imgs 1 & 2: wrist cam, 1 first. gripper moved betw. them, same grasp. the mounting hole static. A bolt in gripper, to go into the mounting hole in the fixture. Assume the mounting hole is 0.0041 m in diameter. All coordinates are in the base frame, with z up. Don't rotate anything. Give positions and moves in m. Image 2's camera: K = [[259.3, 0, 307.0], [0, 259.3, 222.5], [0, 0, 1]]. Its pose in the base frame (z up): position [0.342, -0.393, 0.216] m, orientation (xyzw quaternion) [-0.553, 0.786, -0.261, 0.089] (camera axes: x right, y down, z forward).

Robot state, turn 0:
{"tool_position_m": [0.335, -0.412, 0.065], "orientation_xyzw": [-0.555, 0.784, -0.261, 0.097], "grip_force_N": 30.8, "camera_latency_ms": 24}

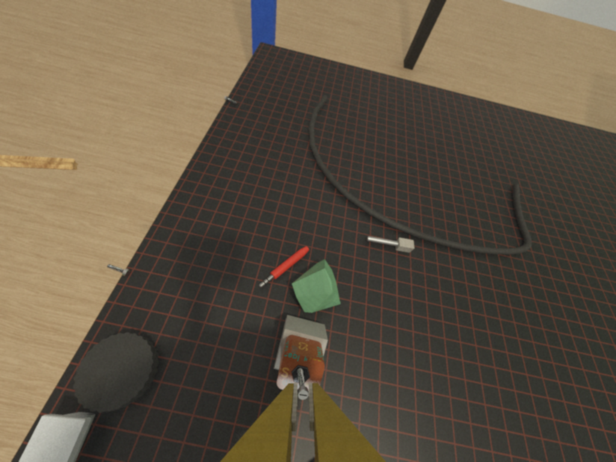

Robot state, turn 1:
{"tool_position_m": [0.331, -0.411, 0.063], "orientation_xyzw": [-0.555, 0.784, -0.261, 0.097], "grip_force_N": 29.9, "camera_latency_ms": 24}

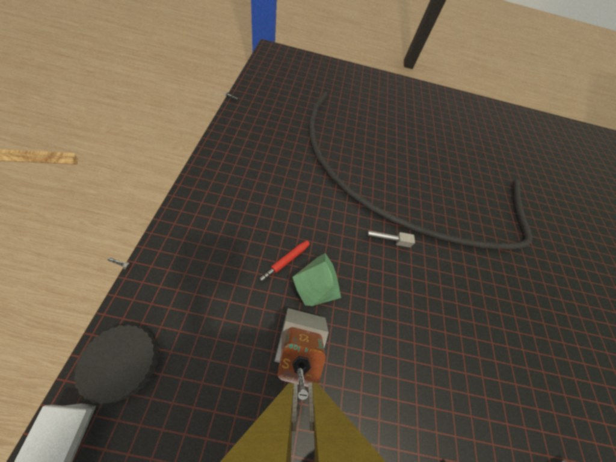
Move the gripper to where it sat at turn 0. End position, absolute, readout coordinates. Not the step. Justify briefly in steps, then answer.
Now at [0.331, -0.411, 0.063]
Move by [0.004, -0.001, 0.002]
x: 0.331 + 0.004 = 0.335
y: -0.411 - 0.001 = -0.412
z: 0.063 + 0.002 = 0.065
Answer: [0.335, -0.412, 0.065]
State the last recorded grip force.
29.9 N
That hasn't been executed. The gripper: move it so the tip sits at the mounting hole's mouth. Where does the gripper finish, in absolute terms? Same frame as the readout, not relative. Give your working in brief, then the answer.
Now at [0.331, -0.411, 0.063]
Move by [0.002, -0.002, -0.004]
x: 0.331 + 0.002 = 0.333
y: -0.411 - 0.002 = -0.413
z: 0.063 - 0.004 = 0.059
Answer: [0.333, -0.413, 0.059]
